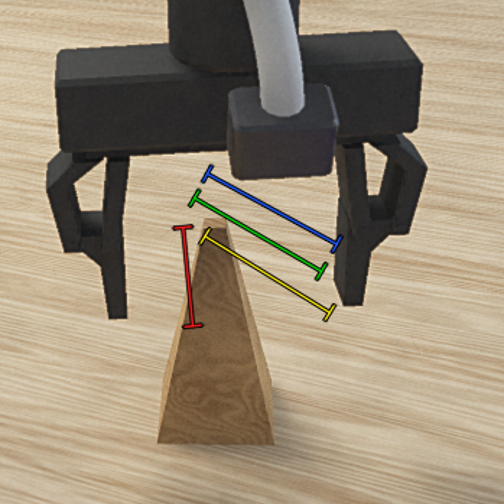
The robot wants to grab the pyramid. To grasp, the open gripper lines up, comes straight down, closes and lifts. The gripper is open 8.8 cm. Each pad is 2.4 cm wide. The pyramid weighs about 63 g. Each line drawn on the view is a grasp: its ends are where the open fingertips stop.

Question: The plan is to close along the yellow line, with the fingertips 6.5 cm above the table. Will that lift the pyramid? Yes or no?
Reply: No
